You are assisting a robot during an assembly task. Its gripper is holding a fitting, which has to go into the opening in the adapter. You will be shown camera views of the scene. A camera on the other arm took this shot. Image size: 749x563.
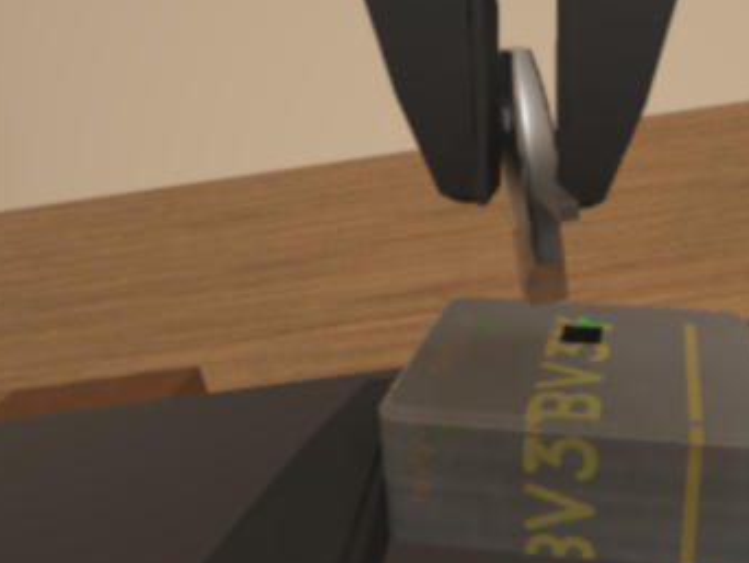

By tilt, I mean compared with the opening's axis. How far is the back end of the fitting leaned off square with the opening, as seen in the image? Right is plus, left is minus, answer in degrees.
-6°
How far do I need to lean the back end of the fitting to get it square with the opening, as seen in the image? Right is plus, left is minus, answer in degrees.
6°
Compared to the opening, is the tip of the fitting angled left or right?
Right.
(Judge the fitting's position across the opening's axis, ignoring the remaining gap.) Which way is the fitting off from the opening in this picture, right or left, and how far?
Left, 4 mm
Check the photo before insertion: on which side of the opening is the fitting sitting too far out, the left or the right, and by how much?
The left, 4 mm
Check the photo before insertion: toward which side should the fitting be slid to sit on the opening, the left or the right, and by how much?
The right, 4 mm
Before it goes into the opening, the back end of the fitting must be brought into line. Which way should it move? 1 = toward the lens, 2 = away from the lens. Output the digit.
1
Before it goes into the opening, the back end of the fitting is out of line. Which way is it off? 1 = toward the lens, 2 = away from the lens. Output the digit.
2
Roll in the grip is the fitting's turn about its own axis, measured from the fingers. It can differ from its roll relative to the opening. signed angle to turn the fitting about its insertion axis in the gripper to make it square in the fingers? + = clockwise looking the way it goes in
+22°
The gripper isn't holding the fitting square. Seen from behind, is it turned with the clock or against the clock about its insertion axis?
It's turned against the clock.
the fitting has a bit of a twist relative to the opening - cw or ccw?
ccw
